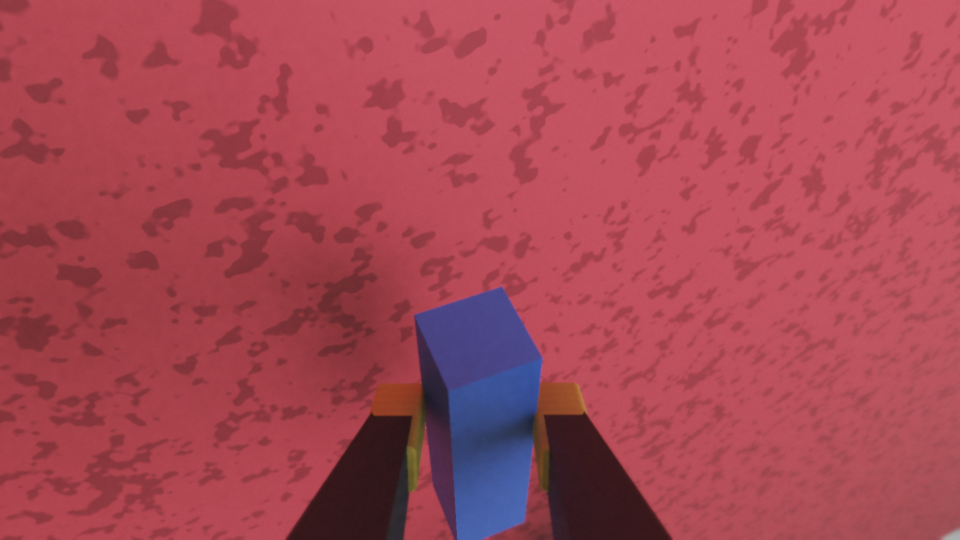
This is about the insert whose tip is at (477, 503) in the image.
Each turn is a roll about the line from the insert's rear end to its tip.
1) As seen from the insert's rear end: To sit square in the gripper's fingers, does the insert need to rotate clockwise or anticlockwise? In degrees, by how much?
22° clockwise

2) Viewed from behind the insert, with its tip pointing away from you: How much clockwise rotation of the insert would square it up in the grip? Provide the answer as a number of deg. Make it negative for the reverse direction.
22

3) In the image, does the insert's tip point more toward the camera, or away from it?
Away

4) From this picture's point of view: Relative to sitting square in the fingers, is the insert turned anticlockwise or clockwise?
Anticlockwise
